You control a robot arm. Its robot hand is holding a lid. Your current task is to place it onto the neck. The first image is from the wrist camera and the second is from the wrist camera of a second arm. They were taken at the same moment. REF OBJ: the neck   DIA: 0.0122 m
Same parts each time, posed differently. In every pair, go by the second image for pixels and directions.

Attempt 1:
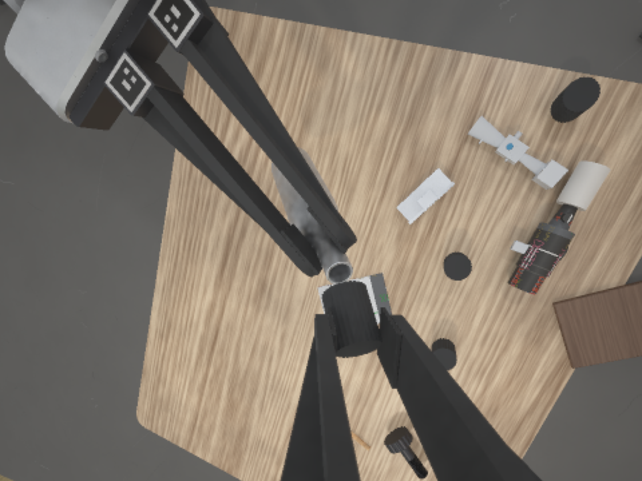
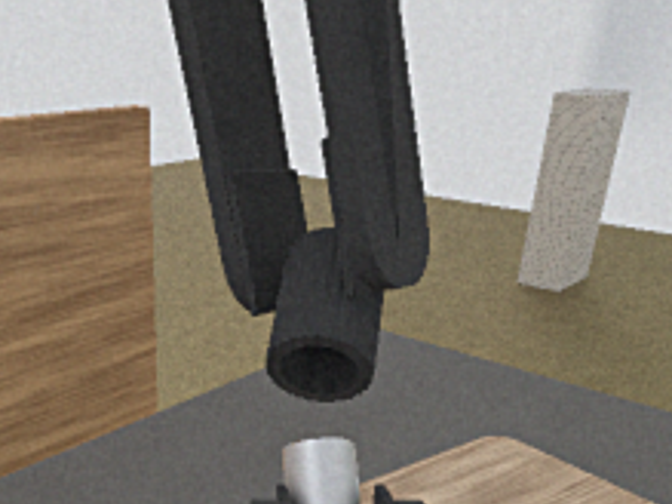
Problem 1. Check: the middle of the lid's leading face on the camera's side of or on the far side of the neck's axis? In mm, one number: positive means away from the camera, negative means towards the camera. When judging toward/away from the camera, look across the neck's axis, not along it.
-1.8
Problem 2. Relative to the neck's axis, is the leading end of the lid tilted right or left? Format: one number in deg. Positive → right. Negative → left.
-12
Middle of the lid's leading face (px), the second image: (318, 371)
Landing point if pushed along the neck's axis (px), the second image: (325, 443)

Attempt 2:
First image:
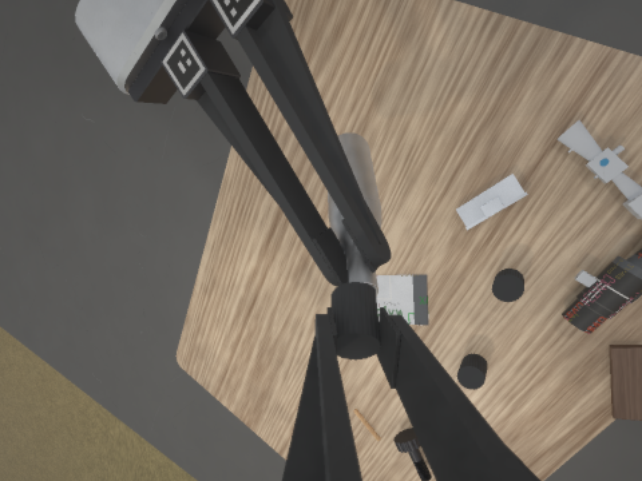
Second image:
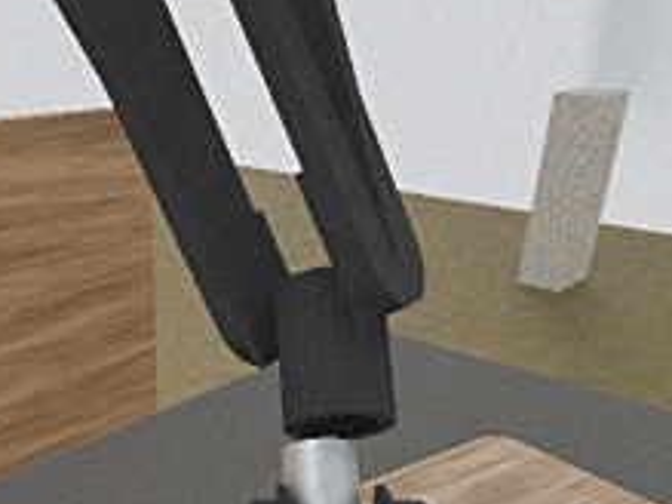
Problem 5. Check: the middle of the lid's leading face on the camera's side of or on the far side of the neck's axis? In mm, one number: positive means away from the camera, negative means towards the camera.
-2.6
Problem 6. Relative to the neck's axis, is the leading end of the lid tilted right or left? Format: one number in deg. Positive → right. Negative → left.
-2
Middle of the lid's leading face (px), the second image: (339, 427)
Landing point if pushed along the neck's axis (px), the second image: (340, 441)

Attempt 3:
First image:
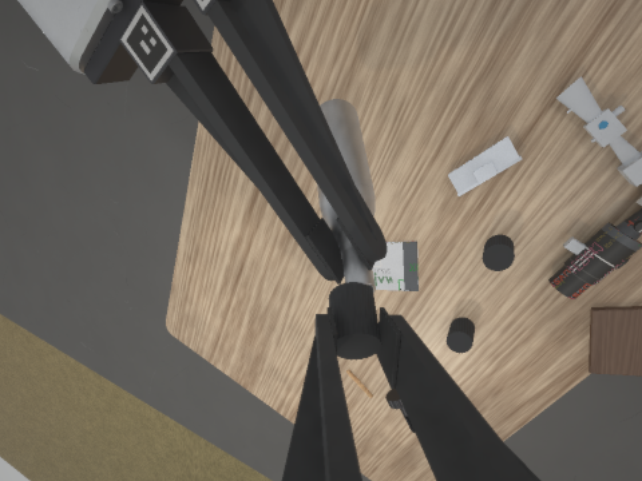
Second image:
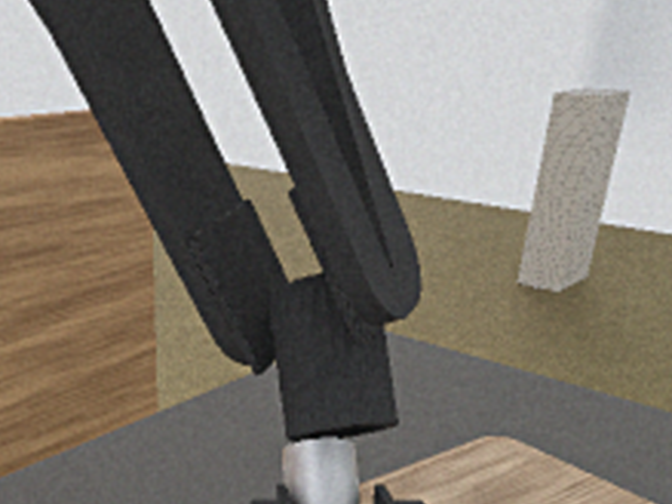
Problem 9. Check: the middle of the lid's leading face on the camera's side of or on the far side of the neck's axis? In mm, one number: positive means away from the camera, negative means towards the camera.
-1.5
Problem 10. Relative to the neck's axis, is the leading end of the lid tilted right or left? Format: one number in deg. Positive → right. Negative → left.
2
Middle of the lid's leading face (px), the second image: (342, 432)
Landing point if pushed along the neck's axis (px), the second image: (343, 442)
